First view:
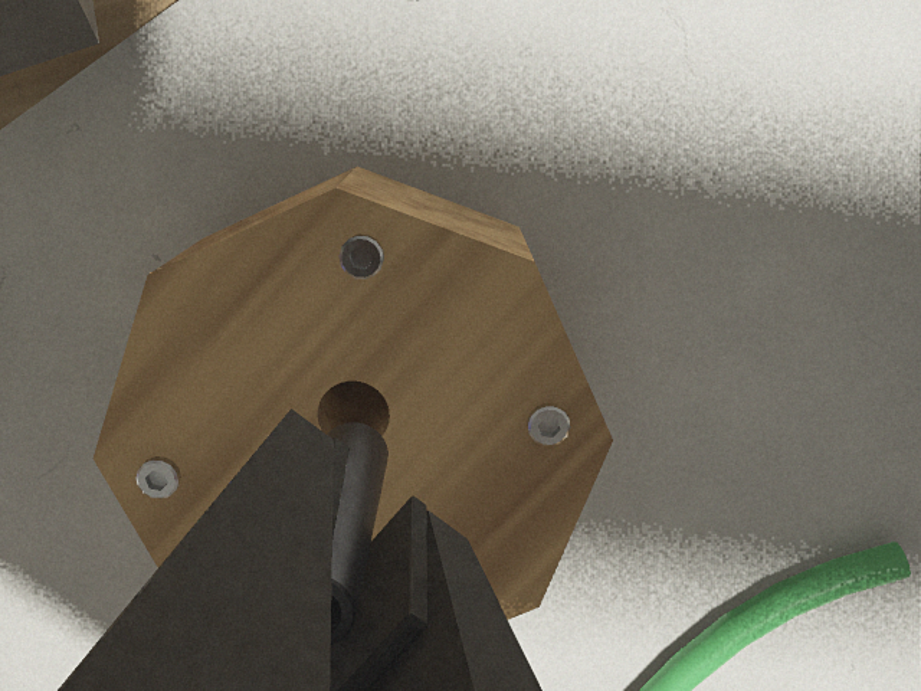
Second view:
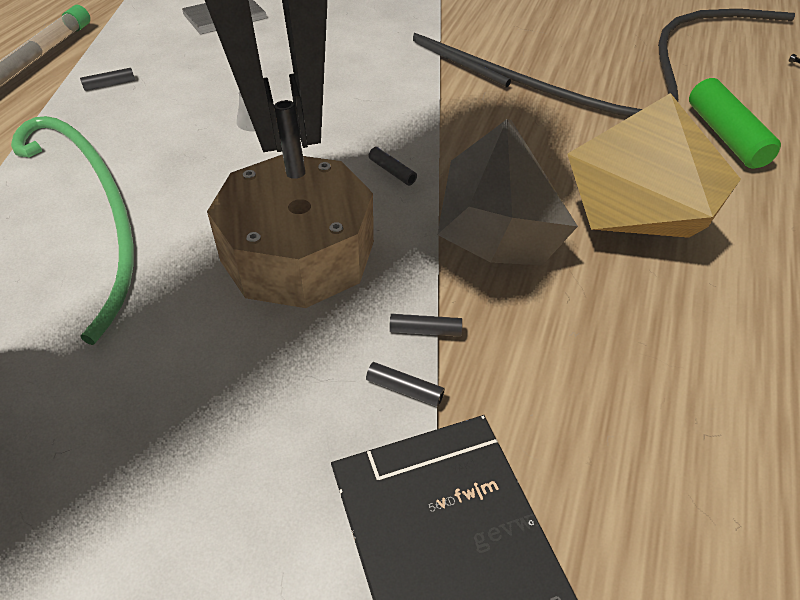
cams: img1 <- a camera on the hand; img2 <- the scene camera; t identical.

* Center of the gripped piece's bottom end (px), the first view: [354, 453]
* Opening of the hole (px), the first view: [353, 415]
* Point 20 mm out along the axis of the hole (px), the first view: [334, 482]
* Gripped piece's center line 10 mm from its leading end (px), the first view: [340, 503]
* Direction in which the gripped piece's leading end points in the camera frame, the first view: [0.03, -0.35, 0.94]
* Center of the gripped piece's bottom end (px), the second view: [296, 173]
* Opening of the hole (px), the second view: [299, 206]
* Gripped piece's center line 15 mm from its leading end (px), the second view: [289, 135]
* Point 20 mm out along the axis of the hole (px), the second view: [294, 163]
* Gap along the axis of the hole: 0.018 m
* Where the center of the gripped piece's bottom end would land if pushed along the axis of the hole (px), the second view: [300, 211]
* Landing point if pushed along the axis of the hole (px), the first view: [369, 396]
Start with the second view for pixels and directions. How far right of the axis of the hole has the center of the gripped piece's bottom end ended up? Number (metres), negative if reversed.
0.000
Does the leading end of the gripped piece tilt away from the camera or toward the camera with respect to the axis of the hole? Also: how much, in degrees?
5° toward
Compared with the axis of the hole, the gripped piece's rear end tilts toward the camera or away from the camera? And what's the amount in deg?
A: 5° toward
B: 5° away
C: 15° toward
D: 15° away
B
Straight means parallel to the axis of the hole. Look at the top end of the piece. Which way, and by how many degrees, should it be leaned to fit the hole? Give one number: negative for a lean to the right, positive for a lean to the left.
-2°
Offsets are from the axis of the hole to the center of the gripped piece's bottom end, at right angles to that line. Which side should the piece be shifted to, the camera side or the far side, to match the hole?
The far side, 3 mm.
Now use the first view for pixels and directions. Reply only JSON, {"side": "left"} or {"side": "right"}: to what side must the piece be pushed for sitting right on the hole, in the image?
{"side": "left"}
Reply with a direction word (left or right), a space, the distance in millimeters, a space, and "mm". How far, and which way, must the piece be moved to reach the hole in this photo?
left 1 mm
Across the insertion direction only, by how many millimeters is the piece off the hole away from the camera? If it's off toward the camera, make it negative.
-3 mm
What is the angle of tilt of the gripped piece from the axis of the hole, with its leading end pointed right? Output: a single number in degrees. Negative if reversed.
1
